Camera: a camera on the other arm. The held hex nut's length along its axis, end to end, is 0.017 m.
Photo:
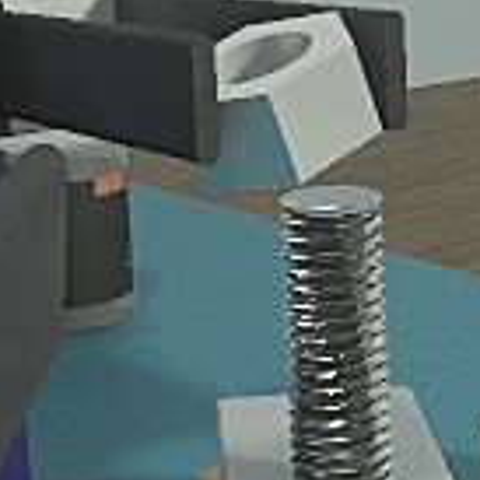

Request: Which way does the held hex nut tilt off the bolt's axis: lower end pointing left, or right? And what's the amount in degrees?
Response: right, 16°
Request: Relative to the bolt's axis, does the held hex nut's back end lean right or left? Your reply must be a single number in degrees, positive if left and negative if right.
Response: 16
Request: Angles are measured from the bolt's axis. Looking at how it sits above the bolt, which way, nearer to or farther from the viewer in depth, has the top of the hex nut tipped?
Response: Toward the viewer
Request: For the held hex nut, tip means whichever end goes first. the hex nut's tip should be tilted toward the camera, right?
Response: yes
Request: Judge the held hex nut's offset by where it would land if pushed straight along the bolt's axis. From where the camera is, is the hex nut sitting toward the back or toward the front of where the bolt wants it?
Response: front
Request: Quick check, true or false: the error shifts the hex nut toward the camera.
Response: True
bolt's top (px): (331, 195)
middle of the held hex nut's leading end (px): (288, 144)
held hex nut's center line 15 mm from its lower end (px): (260, 68)
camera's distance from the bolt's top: 29.4 cm
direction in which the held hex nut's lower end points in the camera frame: [0.32, 0.87, 0.38]
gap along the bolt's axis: 13 mm
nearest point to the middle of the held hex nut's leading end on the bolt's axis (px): (328, 126)
